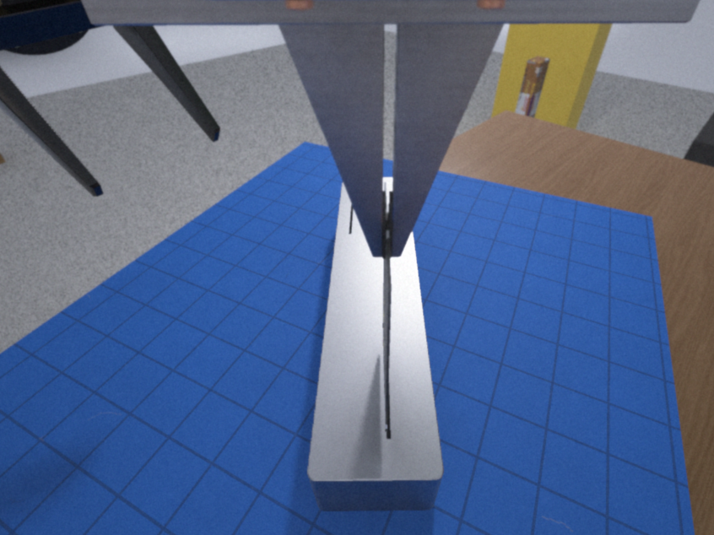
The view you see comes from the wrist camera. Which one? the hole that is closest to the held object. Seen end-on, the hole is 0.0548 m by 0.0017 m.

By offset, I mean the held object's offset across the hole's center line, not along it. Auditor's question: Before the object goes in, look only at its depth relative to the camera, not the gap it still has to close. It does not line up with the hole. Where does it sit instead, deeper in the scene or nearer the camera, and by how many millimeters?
Nearer the camera, 1.1 mm
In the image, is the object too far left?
Yes
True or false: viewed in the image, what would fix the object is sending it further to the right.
True
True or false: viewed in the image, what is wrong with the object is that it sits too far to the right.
False
